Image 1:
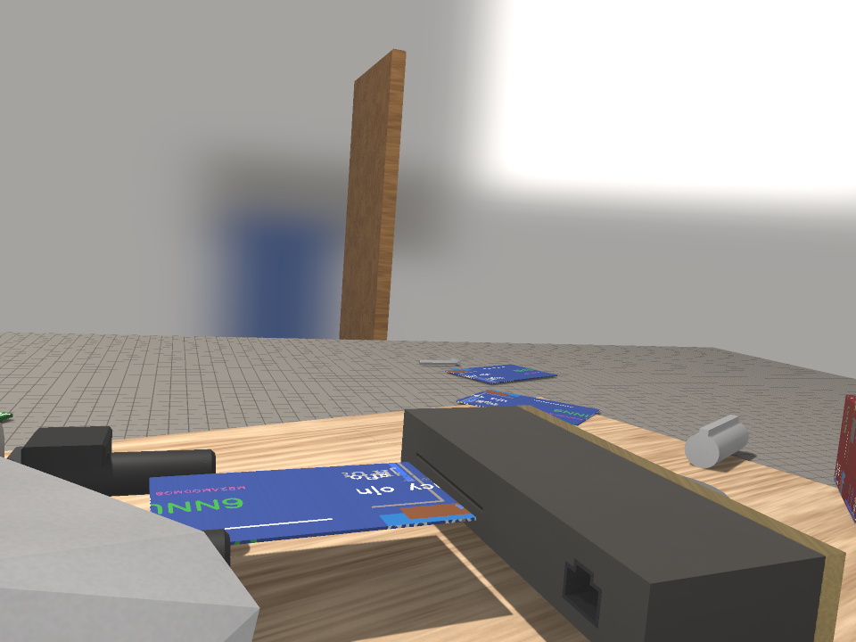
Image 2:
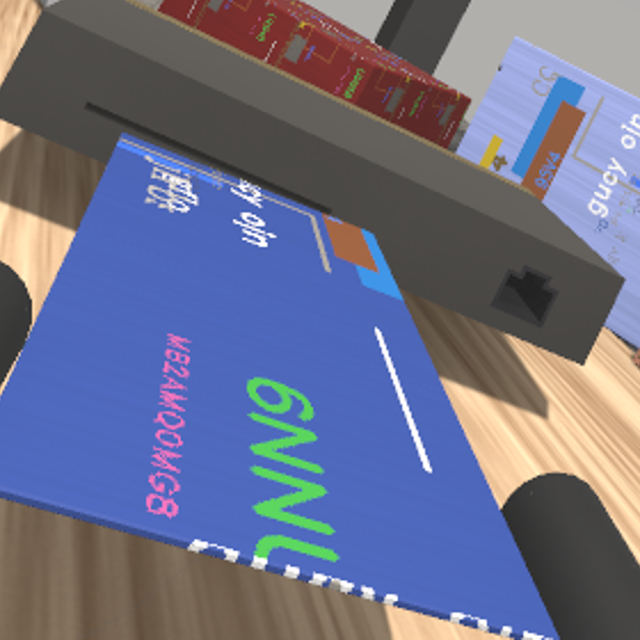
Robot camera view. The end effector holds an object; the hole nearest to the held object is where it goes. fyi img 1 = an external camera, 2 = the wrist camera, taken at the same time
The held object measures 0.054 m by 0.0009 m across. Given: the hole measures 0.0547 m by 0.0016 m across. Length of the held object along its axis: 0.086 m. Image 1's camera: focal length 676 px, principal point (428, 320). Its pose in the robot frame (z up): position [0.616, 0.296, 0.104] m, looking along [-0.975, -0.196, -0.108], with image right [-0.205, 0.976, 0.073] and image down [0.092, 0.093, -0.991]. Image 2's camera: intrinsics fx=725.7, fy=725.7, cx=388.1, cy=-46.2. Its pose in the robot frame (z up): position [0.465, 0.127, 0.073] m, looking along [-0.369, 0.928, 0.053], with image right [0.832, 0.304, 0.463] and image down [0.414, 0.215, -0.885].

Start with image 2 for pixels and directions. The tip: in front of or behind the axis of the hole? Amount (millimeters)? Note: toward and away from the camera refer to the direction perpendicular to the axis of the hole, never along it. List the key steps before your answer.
Image 2: tip at (251, 186), hole at (213, 161)
Image 1: tip at (438, 487), hole at (445, 479)
Let g be the gap along the axis, d the offset away from image 2's camera, and s the offset to the right in image 2
s ≈ 7.5 mm
In image 2 it looks 4.9 mm out along the axis: 0.32 g + 0.94 d - 0.07 s = 4.9
In image 1 it looks 2.5 mm out along the axis: 0.91 g - 0.05 d - 0.4 s = 2.5
Solving: g = 6.2 mm, d = 3.6 mm
=> 3.6 mm behind

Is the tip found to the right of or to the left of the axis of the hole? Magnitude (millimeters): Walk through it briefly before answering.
Tip at (251, 186), hole at (213, 161)
Gap along the axis ≈ 6.2 mm
Pushed straight in, it lands at (250, 175)
Its miss has a component of 37.4 px to the right
Scale that way ≈ 5.02 px/mm
Offset = 37.4 / 5.02 = 7.5 mm
=> 7.5 mm right

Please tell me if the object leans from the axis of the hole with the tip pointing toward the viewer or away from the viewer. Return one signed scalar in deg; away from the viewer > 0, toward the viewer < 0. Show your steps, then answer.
If it were straight, the object would be seen about 21° from end-on
It's seen about 21° from end-on
Its tail end leans 21 - 21 = 0°
=> 0

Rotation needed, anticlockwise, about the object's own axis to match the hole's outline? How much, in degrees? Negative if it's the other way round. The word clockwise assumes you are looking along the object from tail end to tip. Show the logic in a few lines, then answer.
Across its tip, its midline runs from (128, 136) to (365, 232)
Matched to the hole, that would run from (130, 133) to (364, 235)
So it's rolled about 1° anticlockwise
=> -1
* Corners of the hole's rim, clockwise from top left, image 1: (417, 452), (481, 506), (481, 511), (416, 456)
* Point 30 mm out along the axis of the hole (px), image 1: (360, 485)
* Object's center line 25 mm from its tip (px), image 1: (364, 493)
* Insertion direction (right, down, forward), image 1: [0.92, 0.03, 0.39]
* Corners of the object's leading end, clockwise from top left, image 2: (129, 134), (366, 230), (364, 234), (127, 139)
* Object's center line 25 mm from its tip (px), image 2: (257, 243)
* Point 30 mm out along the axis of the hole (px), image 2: (209, 222)
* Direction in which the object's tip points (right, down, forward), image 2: [-0.22, -0.06, 0.97]
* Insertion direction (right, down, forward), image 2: [-0.22, -0.06, 0.97]
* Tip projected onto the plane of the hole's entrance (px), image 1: (456, 486)
